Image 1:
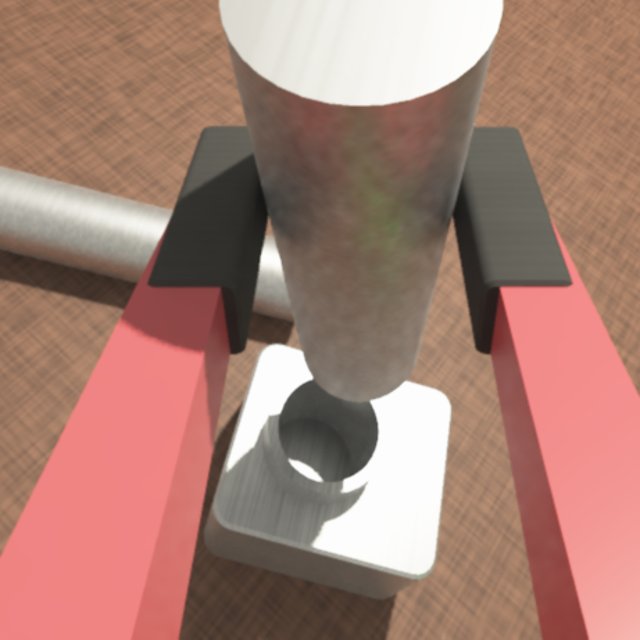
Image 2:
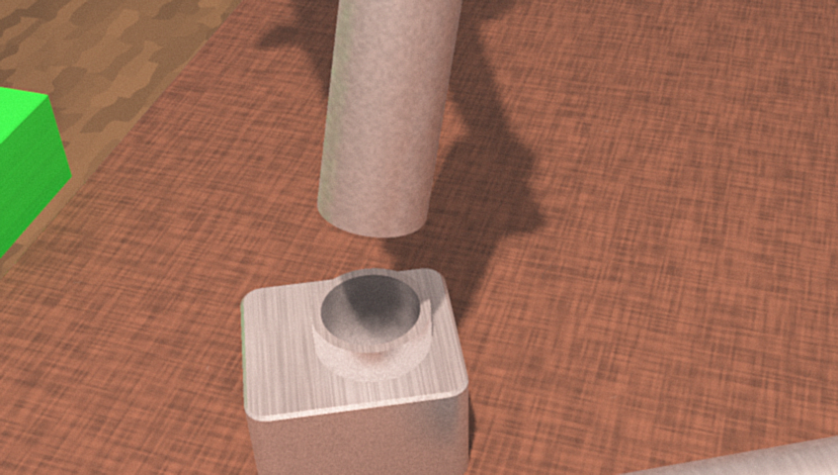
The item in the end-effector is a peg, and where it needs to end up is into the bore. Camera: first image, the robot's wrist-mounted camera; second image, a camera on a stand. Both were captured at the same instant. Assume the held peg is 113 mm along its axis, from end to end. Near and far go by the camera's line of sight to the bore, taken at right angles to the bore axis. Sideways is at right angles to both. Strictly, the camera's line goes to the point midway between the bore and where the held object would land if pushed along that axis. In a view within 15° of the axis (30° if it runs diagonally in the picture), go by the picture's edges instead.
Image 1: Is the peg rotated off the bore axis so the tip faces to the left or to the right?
right

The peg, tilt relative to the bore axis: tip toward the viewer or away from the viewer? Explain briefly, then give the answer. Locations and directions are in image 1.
Tip at (360, 340)
50 mm back along its center line: (360, 253)
If it were straight, that would be at (424, 224)
The difference has a component of 51.7 px toward the viewer
At about 4.66 px/mm, that's 51.7 / 4.66 = 11.1 mm
Its rear end leans asin(11.1 / 50) = 13° that way, so its tip points away from the viewer
So: away

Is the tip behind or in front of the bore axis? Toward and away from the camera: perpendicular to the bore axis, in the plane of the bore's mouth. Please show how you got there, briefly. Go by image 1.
Image 1: tip at (360, 340), bore at (329, 426)
Image 2: tip at (372, 209), bore at (370, 308)
Let g be the gap along the axis, d the offset away from image 1's camera, and s the offset to the right in image 1
s ≈ -3.9 mm
In image 1 it looks 19.2 mm out along the axis: 0.36 g + 0.93 d + 0.02 s = 19.2
In image 2 it looks 24.4 mm out along the axis: 0.71 g - 0.68 d + 0.17 s = 24.4
Solving: g = 40.2 mm, d = 5.2 mm
So: behind
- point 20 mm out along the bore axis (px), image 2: (366, 254)
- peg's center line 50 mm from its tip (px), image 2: (398, 15)
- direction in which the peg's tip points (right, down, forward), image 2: [-0.14, 0.86, 0.49]
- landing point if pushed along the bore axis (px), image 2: (381, 323)
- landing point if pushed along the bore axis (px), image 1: (326, 402)

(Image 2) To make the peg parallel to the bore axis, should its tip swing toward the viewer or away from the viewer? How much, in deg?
away, 11°

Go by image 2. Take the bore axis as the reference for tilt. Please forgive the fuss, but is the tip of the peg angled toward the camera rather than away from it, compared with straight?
Yes
